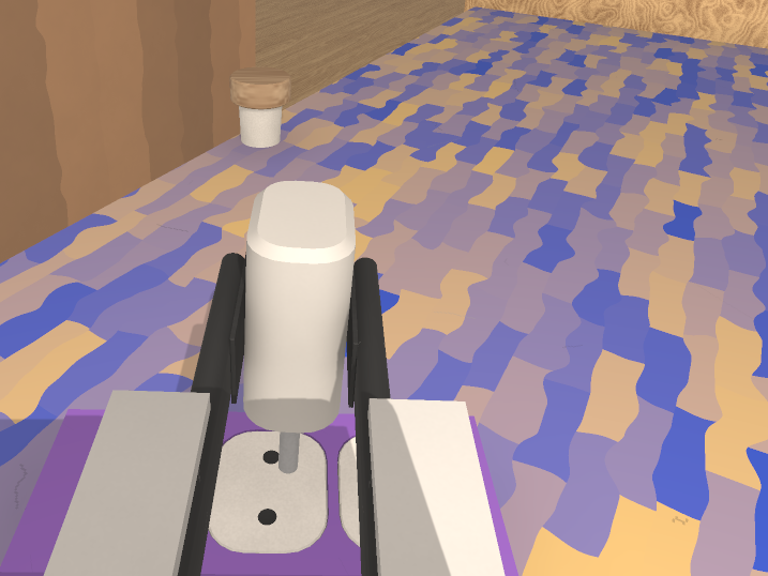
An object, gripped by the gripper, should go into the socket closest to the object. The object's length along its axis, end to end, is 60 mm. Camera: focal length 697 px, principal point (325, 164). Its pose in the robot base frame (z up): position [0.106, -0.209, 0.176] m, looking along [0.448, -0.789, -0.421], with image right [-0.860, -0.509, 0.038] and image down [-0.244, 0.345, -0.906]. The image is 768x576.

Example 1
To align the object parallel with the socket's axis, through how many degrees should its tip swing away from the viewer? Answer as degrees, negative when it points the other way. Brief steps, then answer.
If it were straight, the object would be seen about 44° from end-on
It's seen about 44° from end-on
Its rear end leans 44 - 44 = 0°
Answer: 0
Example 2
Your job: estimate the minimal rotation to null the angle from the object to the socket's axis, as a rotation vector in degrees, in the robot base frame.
[-1, 1, 0]
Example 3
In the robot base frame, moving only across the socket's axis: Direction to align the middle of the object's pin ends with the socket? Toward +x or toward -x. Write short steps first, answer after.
Move to the right ≈ -5.0 mm, along [-0.83, -0.55, 0.00]
Move away from the viewer ≈ 9.9 mm, along [0.55, -0.83, 0.00]
x: -5.0 × -0.83 + 9.9 × 0.55 = 9.6 mm
Answer: +x
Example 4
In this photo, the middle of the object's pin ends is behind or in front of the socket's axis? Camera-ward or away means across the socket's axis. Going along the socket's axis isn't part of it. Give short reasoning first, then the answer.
Tip at (290, 434), socket at (269, 485)
Gap along the axis ≈ 28.5 mm
Pushed straight in, it lands at (288, 517)
Its miss has a component of 32.6 px toward the viewer
Scale that way ≈ 3.29 px/mm
Offset = 32.6 / 3.29 = 9.9 mm
Answer: In front
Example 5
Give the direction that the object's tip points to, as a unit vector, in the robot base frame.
[0.02, 0.01, -1.00]
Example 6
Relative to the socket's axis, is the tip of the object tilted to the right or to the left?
Left
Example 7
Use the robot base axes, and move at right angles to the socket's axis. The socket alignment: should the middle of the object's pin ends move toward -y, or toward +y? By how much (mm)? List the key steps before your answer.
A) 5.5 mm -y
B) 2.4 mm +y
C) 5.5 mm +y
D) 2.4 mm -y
Move to the right ≈ -5.0 mm, along [-0.83, -0.55, 0.00]
Move away from the viewer ≈ 9.9 mm, along [0.55, -0.83, 0.00]
y: -5.0 × -0.55 + 9.9 × -0.83 = -5.5 mm
Answer: A
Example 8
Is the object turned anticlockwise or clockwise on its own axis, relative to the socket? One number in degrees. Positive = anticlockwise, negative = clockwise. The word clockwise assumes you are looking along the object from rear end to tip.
-1
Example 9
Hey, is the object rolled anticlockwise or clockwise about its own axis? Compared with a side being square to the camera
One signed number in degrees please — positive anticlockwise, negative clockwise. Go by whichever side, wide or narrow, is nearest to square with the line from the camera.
0
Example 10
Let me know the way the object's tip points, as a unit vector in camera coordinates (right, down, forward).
[-0.07, 0.91, 0.42]
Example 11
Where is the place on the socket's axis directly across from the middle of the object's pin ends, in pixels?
(269, 404)
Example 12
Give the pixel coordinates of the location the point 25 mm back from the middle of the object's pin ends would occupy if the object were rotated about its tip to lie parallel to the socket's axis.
(291, 351)
